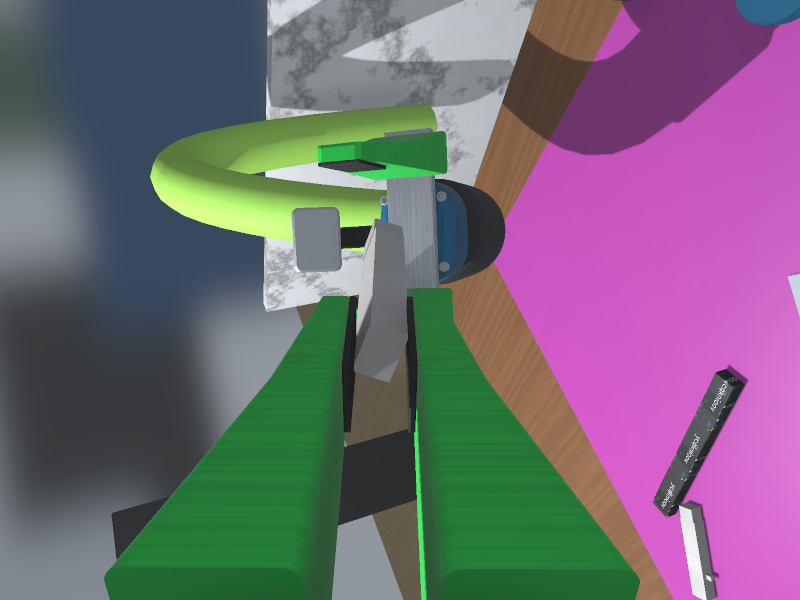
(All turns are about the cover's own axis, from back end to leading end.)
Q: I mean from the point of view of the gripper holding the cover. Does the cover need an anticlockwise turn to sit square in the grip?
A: yes
